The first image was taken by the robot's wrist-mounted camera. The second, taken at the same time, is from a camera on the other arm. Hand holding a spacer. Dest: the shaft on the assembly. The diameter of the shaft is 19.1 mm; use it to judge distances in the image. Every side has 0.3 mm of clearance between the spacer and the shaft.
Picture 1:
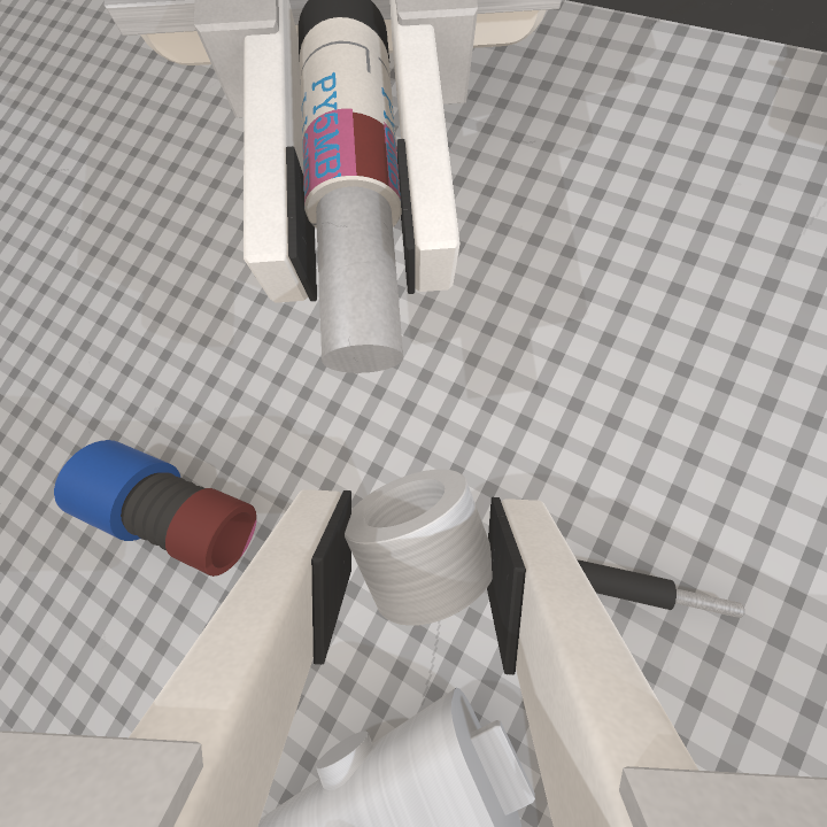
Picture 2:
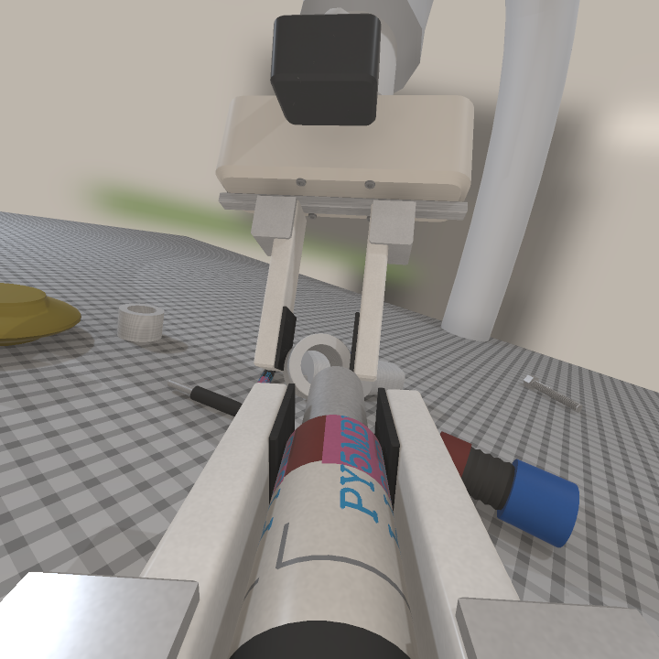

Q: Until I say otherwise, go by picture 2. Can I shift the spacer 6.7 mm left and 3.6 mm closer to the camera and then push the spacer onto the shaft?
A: No. That move goes the wrong way. Swing the spacer's rear end 15° right and 28° closer to the camera, pivoting on its leading end. Shift the spacer 6.7 mm right and 3.6 mm closer to the camera. Then push it straight on.
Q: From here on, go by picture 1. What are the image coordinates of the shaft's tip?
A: [363, 360]
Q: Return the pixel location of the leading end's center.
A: [403, 501]
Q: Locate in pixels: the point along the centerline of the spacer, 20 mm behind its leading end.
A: [433, 574]
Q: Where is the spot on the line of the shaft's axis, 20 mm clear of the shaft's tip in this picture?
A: [368, 443]
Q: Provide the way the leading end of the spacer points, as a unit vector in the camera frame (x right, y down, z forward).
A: [-0.35, -0.91, -0.24]
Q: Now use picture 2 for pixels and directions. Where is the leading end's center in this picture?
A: [322, 365]
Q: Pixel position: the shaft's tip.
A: [336, 391]
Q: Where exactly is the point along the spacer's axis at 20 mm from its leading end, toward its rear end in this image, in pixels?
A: [312, 369]
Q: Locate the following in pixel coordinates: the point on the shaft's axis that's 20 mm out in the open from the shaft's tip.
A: [337, 370]
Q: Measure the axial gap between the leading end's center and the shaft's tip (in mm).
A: 33.4 mm
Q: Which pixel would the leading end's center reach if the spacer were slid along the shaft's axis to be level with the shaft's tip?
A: [316, 398]
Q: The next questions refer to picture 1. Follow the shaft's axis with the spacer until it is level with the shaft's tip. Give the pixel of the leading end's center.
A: [393, 362]
